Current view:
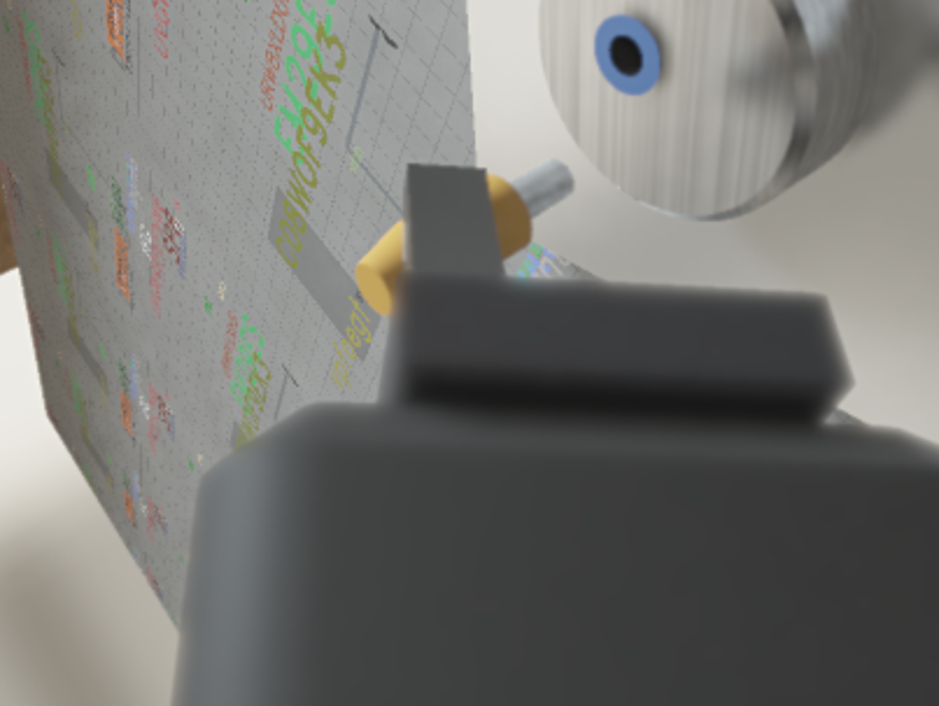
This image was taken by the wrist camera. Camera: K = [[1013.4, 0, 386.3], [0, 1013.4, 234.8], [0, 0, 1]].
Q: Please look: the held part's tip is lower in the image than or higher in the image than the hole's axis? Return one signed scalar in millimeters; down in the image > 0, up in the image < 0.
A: 10.2
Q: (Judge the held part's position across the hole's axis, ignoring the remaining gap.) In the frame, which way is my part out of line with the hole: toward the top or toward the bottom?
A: bottom
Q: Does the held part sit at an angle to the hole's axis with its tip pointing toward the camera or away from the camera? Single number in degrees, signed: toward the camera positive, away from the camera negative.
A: 2
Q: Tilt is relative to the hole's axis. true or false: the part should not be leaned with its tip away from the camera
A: false
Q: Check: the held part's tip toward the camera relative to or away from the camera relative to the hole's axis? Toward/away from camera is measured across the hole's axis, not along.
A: away
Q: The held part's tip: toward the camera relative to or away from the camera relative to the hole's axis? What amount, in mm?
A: away, 2.7 mm
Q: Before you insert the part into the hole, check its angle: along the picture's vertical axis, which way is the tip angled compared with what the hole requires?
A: Up
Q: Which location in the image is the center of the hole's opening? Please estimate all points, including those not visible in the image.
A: (626, 55)
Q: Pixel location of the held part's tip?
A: (563, 175)
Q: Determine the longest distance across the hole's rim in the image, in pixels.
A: 45 px
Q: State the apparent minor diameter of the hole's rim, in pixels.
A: 32 px
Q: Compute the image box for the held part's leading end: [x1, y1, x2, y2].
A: [552, 161, 574, 188]
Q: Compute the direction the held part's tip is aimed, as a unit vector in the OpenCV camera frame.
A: [0.78, -0.45, 0.44]
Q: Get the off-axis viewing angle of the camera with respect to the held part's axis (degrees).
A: 53°
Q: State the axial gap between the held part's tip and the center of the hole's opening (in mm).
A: 16.9 mm
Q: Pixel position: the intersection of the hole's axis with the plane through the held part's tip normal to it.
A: (538, 99)
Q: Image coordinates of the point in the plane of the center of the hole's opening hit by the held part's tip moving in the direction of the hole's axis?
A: (648, 128)
